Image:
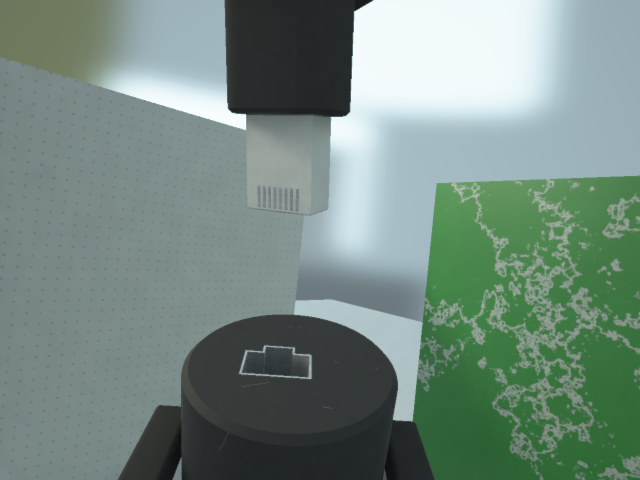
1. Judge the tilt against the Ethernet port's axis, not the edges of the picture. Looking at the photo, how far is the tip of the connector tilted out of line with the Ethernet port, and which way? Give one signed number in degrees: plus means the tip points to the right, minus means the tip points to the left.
4°
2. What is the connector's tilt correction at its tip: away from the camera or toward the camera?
The tip needs 3° away from the camera.
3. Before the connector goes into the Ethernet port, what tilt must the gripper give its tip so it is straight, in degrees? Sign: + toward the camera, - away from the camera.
-3°
